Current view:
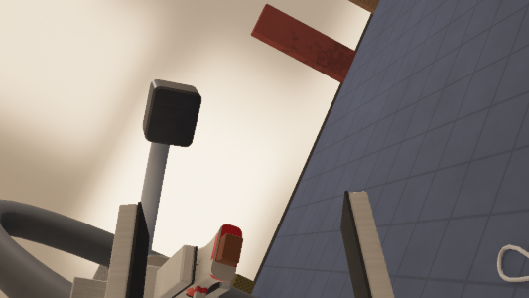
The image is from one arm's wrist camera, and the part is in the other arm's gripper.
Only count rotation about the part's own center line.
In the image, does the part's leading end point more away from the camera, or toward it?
Toward
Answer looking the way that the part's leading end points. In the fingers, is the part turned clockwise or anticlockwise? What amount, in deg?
7° anticlockwise
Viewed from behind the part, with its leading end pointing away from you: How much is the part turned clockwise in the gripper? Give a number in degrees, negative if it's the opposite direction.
-7
